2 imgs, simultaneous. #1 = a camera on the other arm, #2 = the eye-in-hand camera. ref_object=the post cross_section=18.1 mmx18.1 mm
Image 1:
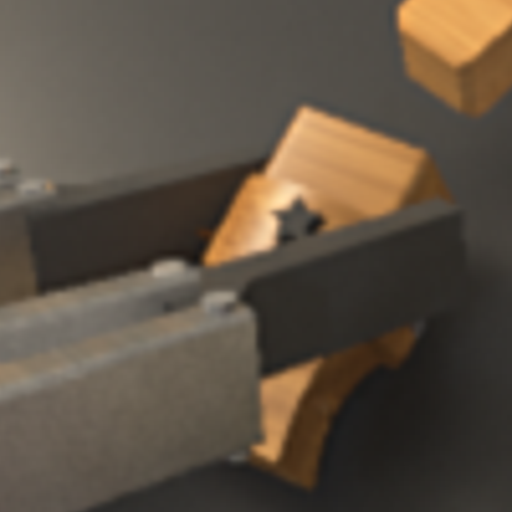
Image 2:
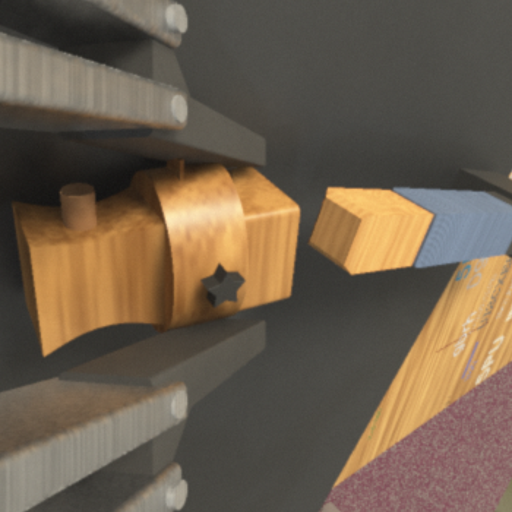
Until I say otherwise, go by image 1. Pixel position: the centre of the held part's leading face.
(383, 162)

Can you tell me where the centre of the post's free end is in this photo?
(431, 70)

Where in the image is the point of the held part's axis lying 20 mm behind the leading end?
(332, 256)

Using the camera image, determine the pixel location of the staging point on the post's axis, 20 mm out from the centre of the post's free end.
(355, 138)

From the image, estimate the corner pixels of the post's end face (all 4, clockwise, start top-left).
(399, 27), (456, 66), (462, 113), (407, 74)

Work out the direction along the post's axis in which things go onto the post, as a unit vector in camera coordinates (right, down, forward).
[0.66, -0.65, 0.39]

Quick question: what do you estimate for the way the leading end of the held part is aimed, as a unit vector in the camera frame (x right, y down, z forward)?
[0.42, -0.85, 0.30]

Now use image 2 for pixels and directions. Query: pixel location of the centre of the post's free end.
(334, 230)

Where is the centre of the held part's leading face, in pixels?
(269, 230)

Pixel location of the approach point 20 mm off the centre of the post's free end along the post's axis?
(284, 232)

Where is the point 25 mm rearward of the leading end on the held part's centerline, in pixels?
(178, 248)

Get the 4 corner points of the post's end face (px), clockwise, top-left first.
(326, 196), (362, 219), (344, 265), (309, 241)

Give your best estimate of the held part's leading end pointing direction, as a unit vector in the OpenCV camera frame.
[0.83, -0.16, 0.53]

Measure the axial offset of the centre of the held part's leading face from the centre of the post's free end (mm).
17

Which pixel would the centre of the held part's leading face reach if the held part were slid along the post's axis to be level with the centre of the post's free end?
(312, 228)

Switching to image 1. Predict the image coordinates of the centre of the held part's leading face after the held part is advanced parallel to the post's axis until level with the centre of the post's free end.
(447, 104)

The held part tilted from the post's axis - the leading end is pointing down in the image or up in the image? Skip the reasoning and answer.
Up

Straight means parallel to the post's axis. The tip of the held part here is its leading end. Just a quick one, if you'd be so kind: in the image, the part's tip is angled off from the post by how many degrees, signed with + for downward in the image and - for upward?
-18°

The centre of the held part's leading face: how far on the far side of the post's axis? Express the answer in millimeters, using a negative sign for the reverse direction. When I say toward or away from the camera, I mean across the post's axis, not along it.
5

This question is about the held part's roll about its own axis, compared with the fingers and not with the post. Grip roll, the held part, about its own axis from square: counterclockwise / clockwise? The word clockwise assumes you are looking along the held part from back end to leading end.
Clockwise

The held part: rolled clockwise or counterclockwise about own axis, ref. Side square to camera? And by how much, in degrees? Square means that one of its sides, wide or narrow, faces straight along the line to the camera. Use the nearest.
25 degrees counterclockwise
